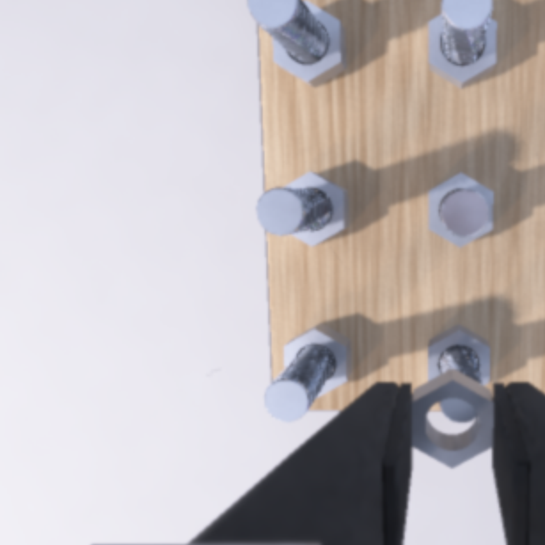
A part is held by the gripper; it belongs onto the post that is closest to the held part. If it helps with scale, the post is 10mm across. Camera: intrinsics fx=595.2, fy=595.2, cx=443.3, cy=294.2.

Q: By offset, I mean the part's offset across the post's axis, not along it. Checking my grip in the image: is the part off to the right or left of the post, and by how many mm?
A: Left, 2 mm
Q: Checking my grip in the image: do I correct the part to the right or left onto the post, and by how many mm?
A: Right, 2 mm
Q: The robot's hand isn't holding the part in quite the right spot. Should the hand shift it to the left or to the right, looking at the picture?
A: It should shift it to the right.
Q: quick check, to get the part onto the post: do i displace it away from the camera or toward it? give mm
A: toward the camera, 1 mm
